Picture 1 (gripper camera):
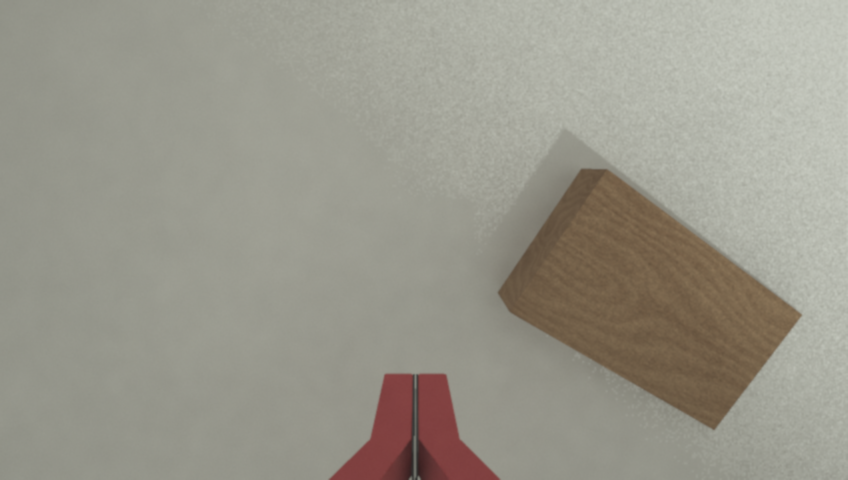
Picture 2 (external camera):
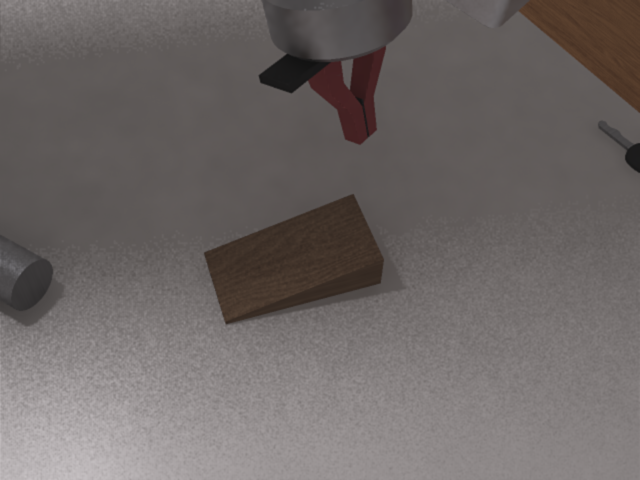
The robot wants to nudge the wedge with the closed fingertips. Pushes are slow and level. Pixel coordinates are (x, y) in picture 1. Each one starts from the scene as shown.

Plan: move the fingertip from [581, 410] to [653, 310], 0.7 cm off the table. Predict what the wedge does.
It slides, and turns counterclockwise by about 30° (seen from above).

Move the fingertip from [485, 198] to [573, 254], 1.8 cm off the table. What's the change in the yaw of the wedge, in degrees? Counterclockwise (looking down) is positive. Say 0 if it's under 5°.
0

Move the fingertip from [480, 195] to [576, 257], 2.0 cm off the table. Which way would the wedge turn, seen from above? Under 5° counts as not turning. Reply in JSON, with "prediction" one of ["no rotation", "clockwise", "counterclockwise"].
{"prediction": "no rotation"}

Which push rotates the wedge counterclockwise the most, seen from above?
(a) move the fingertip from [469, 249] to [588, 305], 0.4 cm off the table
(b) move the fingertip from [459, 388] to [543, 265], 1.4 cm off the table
(a)

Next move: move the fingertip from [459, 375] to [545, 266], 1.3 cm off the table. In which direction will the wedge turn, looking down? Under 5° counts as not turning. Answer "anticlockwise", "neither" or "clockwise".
clockwise

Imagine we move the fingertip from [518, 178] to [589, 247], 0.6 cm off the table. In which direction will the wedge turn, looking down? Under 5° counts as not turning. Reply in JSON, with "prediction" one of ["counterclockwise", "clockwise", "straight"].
{"prediction": "straight"}
